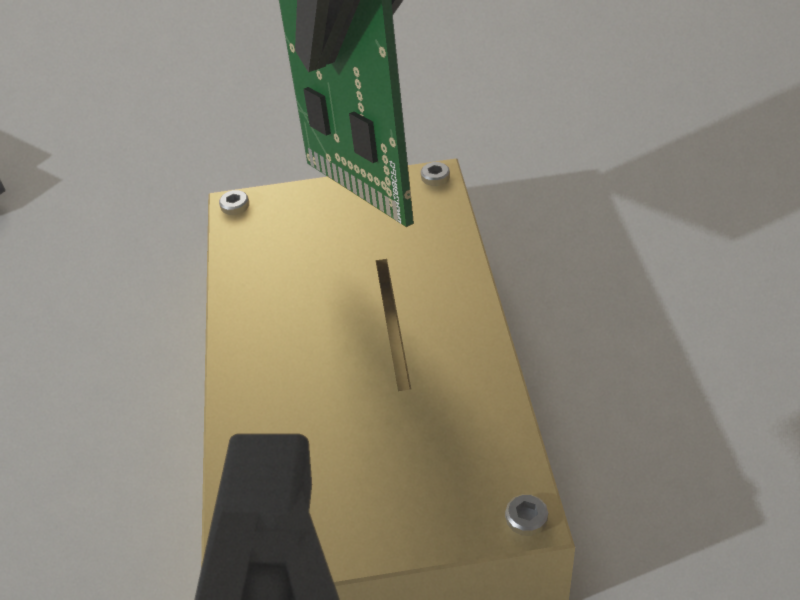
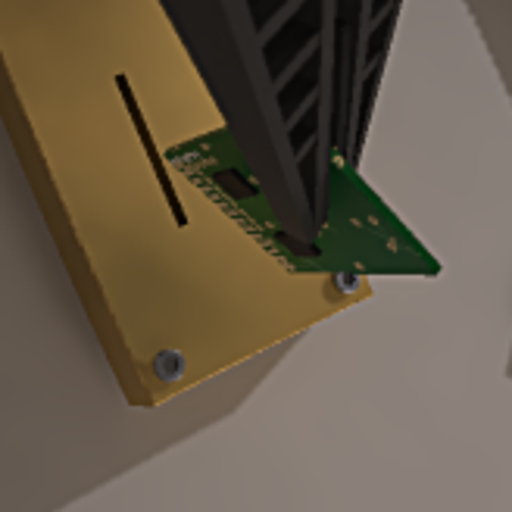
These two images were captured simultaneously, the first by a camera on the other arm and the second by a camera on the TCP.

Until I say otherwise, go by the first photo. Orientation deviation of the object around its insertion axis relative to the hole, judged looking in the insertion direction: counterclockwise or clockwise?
counterclockwise

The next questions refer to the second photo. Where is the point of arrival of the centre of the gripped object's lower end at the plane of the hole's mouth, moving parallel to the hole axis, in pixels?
(200, 229)

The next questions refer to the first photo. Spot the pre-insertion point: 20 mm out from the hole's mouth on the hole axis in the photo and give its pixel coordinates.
(382, 232)

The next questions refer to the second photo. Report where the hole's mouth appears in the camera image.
(150, 148)

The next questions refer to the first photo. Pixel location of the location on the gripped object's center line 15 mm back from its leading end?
(346, 113)

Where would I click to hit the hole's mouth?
(392, 320)

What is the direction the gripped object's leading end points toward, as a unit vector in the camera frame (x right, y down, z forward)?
[0.10, 0.80, 0.59]

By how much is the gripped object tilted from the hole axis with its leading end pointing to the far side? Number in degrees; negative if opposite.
-9

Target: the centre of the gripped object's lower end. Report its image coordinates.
(357, 192)

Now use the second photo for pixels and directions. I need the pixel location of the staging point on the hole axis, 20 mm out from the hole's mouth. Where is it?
(187, 113)

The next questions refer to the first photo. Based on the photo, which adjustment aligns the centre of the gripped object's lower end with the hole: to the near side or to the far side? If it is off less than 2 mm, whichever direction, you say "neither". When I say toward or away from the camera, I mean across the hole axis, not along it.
Near side

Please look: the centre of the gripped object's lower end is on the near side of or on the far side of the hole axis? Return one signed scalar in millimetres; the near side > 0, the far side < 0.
-17.5

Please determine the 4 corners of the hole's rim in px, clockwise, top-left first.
(375, 260), (387, 258), (411, 389), (398, 391)

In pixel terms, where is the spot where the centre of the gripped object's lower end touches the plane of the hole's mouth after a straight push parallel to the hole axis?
(365, 254)

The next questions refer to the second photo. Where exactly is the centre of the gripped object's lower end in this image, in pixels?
(230, 212)

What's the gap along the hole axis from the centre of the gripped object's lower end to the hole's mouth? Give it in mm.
14.6 mm

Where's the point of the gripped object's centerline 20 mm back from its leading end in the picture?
(291, 203)
